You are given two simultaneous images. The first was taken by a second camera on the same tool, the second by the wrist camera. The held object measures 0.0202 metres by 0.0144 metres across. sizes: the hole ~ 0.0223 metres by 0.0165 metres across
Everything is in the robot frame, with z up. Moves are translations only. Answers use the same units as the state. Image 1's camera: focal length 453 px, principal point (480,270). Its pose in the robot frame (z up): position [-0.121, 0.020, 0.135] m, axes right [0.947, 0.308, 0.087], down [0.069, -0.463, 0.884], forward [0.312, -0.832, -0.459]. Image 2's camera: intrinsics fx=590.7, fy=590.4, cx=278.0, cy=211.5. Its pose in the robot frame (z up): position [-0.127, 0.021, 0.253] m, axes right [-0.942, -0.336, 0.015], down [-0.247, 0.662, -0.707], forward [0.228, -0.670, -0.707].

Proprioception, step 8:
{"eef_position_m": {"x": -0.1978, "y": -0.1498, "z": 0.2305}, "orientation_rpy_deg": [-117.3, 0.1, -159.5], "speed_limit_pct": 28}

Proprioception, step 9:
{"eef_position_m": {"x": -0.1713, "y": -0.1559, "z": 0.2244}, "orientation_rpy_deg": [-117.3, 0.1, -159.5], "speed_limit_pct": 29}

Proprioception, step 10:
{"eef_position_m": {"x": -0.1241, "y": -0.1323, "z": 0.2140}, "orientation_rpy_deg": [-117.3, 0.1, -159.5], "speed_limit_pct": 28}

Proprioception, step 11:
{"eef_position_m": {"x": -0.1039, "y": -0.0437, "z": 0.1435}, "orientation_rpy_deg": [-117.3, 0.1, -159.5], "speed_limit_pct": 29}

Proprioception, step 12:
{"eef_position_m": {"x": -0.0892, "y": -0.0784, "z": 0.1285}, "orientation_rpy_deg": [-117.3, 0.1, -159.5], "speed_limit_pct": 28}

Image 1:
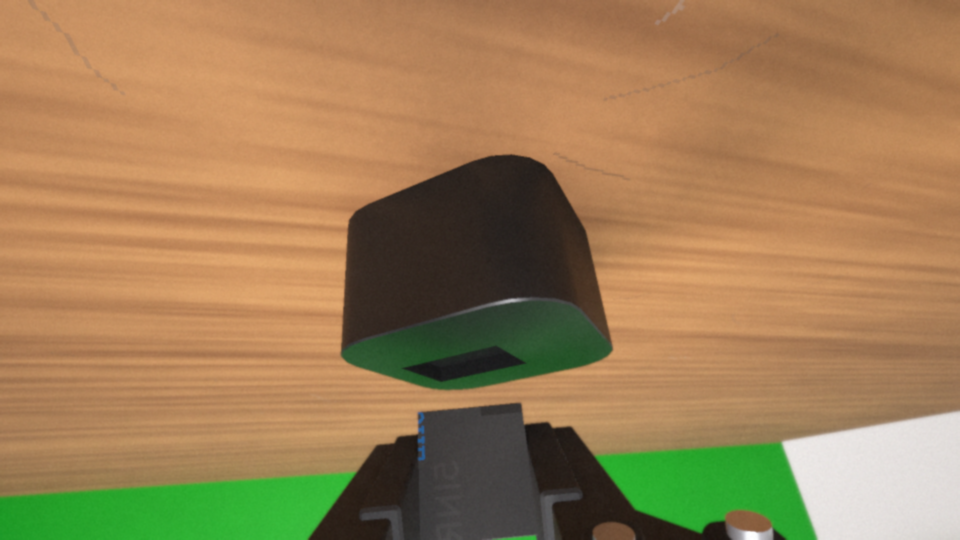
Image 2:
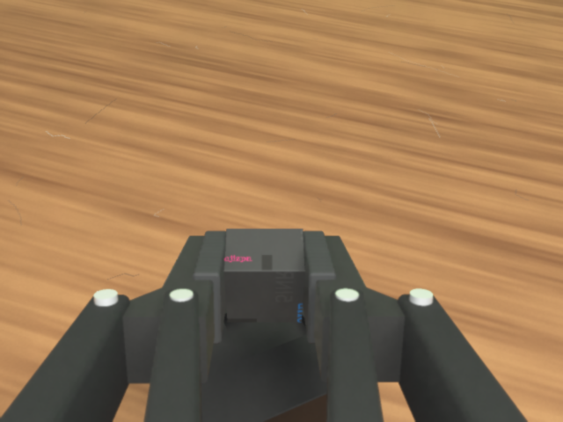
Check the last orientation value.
[-117.3, 0.1, -159.5]
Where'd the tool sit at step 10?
{"x": -0.1241, "y": -0.1323, "z": 0.2140}
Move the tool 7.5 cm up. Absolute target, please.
{"x": -0.0892, "y": -0.0784, "z": 0.2035}
